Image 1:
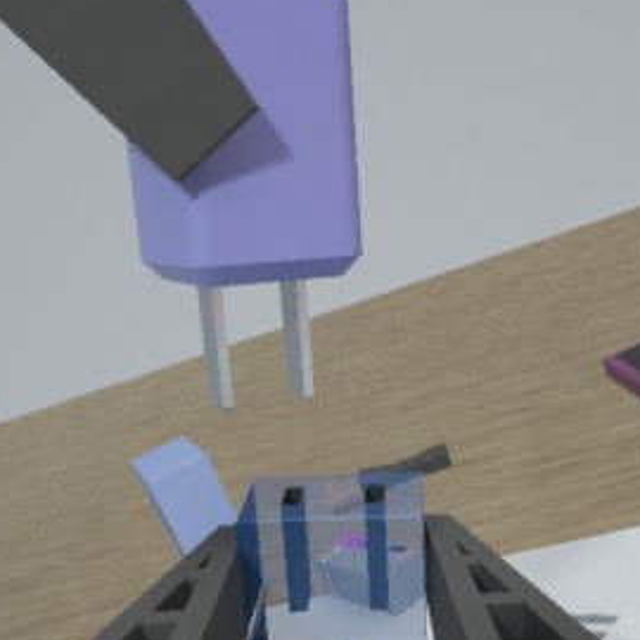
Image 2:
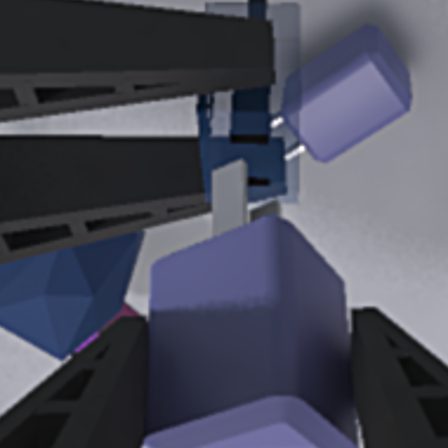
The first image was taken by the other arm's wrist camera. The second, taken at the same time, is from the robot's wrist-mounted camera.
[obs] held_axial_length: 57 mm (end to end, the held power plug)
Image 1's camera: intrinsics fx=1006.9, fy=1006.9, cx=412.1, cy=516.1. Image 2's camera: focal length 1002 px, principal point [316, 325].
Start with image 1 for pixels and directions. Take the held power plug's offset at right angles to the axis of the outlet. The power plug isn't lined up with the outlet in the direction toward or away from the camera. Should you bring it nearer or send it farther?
Nearer
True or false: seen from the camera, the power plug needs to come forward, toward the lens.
True
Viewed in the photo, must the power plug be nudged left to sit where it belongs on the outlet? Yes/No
No
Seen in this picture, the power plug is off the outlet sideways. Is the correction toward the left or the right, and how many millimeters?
Toward the right, 9.7 mm
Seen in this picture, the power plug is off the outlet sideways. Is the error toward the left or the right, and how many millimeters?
Toward the left, 9.7 mm
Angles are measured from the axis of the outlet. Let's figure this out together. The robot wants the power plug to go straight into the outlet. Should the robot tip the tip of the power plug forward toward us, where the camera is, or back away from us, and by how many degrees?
Back away from us, 4 degrees.
